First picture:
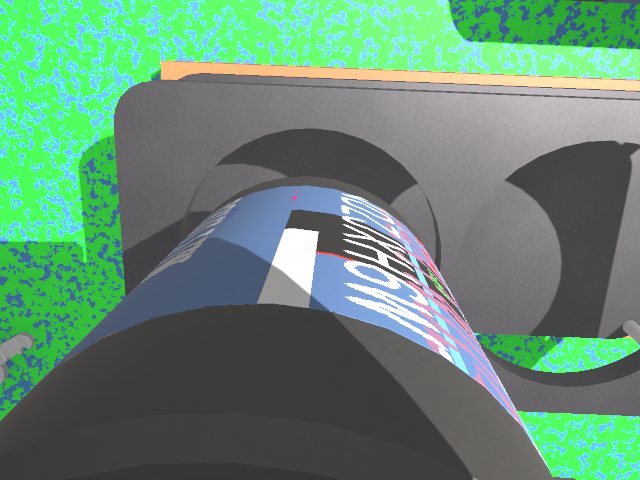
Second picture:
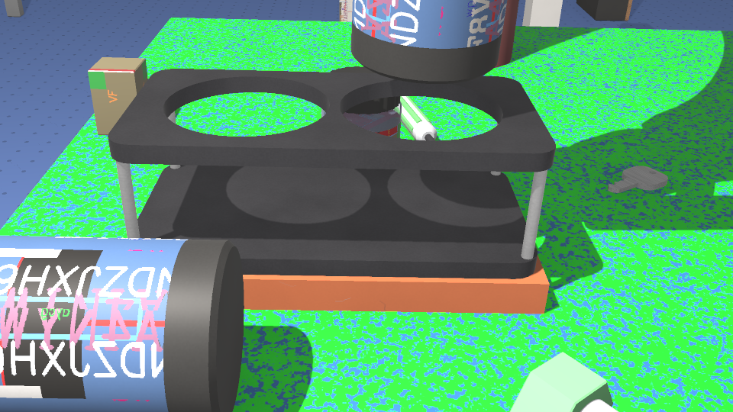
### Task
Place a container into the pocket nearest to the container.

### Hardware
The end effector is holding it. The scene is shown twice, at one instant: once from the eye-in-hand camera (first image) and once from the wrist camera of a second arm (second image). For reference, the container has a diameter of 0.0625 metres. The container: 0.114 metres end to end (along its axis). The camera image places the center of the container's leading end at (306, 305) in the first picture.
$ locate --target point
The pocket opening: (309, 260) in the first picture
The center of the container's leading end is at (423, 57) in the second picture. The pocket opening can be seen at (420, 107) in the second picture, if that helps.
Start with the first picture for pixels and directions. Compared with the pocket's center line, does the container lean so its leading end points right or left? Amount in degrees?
1° right
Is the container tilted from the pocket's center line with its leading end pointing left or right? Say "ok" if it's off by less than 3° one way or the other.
ok
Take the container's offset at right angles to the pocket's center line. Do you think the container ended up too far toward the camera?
No
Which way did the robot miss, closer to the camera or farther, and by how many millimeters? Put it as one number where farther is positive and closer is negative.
+4 mm
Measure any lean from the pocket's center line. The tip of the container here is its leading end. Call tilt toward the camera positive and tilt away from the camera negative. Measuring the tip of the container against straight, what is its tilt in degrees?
-3°
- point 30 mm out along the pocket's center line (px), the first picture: (305, 306)
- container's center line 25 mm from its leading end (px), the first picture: (299, 350)
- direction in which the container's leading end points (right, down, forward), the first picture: [0.03, -0.26, 0.97]
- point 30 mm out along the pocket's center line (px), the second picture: (425, 40)
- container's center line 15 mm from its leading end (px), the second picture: (427, 22)
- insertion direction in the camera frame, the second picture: [-0.03, 0.87, 0.48]
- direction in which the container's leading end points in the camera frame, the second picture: [-0.05, 0.85, 0.53]
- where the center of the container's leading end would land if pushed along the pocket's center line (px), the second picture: (420, 104)
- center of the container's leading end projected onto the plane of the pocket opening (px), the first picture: (308, 273)
